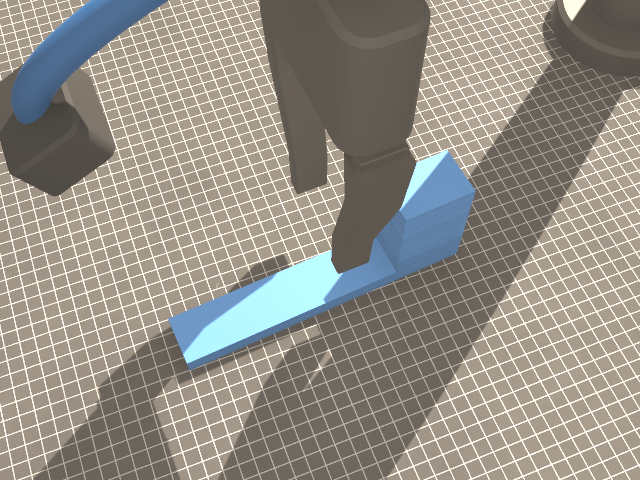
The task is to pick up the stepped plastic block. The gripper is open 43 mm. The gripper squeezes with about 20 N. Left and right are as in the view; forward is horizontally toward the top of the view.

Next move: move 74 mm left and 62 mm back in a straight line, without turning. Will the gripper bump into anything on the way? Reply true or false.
false
